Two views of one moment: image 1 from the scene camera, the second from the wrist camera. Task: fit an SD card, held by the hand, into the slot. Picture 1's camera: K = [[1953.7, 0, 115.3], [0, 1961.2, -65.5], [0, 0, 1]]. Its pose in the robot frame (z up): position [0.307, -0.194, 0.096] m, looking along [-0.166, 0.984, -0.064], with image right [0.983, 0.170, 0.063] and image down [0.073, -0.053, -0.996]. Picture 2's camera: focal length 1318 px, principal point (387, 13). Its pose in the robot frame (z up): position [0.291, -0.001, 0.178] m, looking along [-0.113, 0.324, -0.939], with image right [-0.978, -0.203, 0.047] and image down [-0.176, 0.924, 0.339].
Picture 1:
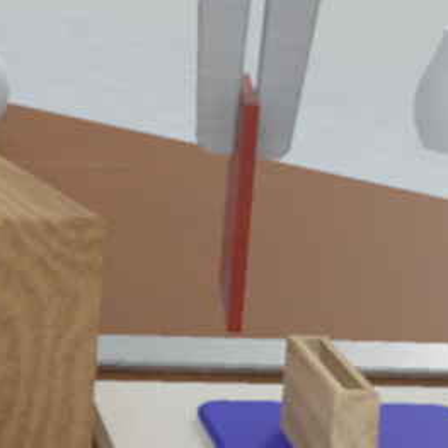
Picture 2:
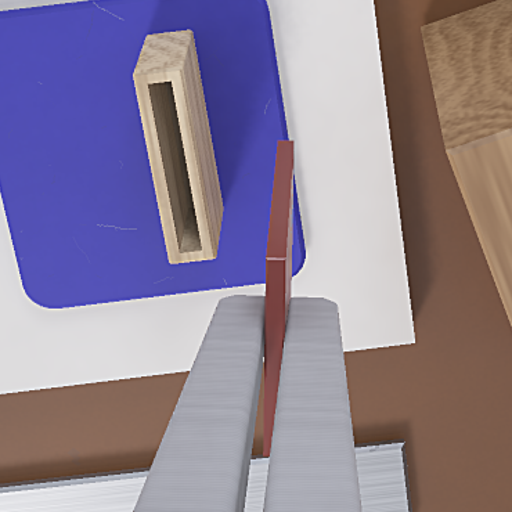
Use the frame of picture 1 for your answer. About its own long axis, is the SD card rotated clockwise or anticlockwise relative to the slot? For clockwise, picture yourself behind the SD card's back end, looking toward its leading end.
Clockwise
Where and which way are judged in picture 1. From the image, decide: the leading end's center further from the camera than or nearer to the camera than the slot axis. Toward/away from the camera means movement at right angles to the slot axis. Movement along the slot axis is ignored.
Further
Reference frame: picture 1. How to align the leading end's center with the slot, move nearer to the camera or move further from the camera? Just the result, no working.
Nearer
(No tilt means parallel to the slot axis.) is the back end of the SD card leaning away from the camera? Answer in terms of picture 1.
no
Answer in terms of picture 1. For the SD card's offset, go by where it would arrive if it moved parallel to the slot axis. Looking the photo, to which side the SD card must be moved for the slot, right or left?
Right
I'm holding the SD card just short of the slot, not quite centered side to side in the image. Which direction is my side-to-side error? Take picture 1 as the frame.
Leftward.
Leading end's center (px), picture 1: (229, 307)
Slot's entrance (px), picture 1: (331, 362)
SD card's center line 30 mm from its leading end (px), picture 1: (246, 101)
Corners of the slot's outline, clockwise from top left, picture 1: (299, 338), (320, 338), (366, 389), (343, 389)
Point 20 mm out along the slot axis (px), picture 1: (341, 222)
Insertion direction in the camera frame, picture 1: [-0.06, 1.00, 0.06]
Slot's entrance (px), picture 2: (175, 169)
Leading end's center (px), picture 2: (284, 225)
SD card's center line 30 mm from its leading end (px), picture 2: (275, 350)
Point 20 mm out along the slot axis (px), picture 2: (158, 245)
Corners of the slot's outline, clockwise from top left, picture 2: (147, 83), (171, 81), (202, 250), (179, 253)
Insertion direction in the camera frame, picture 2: [-0.05, -0.34, 0.94]
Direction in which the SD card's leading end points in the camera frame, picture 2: [-0.04, -0.29, 0.95]
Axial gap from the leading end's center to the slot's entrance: 0.0057 m
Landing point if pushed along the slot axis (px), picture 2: (285, 204)
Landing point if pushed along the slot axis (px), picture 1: (226, 346)
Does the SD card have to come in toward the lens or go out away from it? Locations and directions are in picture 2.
in
